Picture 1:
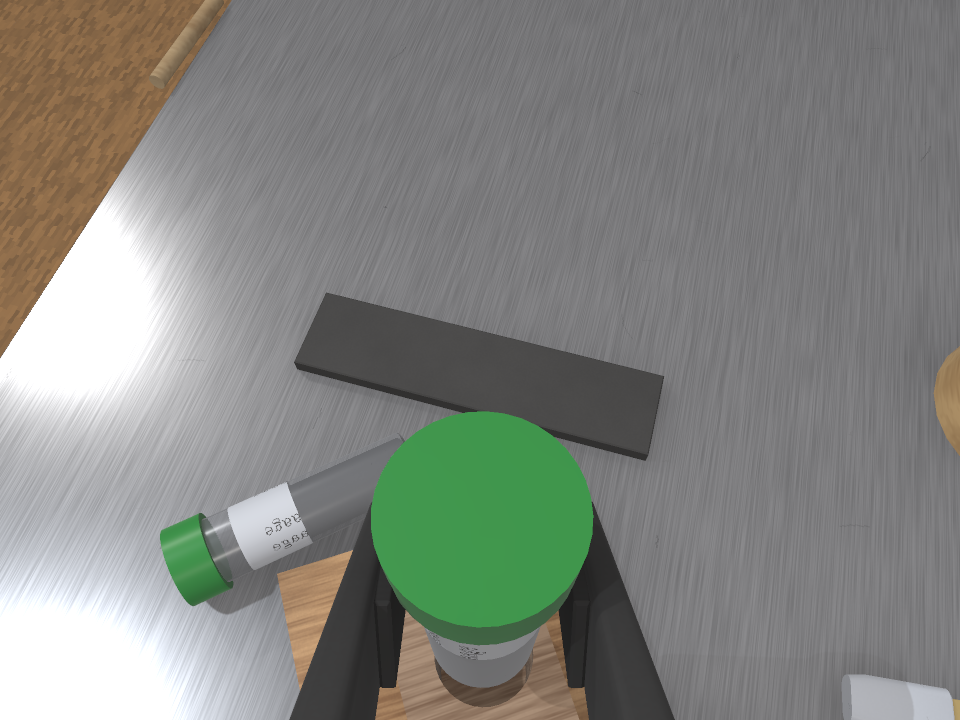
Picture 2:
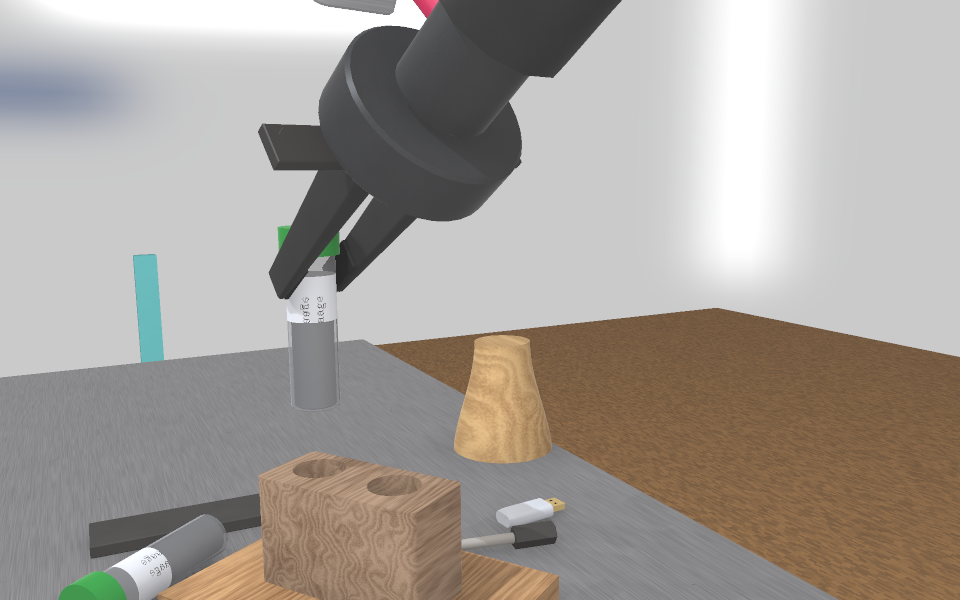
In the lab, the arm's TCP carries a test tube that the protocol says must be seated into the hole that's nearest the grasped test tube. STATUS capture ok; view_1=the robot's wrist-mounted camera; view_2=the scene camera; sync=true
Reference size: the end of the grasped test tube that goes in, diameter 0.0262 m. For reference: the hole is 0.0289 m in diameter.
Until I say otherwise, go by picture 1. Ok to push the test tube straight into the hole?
Yes. It's lined up and straight, so push it straight in.
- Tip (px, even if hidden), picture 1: (482, 632)
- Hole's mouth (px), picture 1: (483, 653)
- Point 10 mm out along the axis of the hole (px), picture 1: (483, 648)
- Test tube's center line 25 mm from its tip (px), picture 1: (482, 612)
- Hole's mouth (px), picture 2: (319, 468)
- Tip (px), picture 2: (316, 405)
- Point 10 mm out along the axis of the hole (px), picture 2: (318, 450)
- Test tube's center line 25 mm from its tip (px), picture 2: (314, 360)
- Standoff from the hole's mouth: 35 mm
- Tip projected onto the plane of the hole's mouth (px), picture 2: (318, 468)
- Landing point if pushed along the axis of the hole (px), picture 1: (482, 653)
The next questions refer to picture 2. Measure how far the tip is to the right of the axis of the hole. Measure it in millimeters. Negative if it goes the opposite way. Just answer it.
0
